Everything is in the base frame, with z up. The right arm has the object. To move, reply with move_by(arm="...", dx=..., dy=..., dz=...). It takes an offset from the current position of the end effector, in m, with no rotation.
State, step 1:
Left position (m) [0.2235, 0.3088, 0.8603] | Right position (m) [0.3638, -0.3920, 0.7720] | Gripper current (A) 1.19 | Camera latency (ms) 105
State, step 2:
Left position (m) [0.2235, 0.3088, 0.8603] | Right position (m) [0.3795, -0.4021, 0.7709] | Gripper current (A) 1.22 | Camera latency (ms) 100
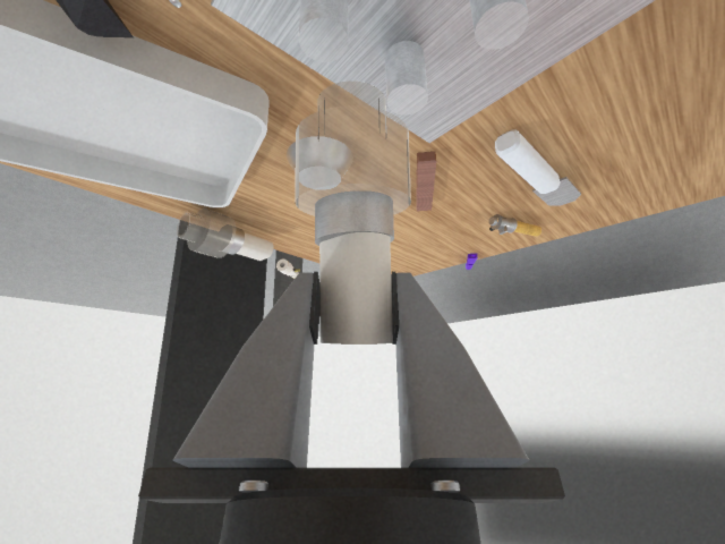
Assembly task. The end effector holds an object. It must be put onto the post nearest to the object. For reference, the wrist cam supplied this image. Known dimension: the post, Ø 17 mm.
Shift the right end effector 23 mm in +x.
move_by(arm="right", dx=0.0230, dy=0.0000, dz=0.0000)

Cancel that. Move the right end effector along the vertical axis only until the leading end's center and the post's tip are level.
move_by(arm="right", dx=0.0000, dy=0.0000, dz=-0.0232)

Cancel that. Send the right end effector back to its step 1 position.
move_by(arm="right", dx=-0.0157, dy=0.0101, dz=0.0011)
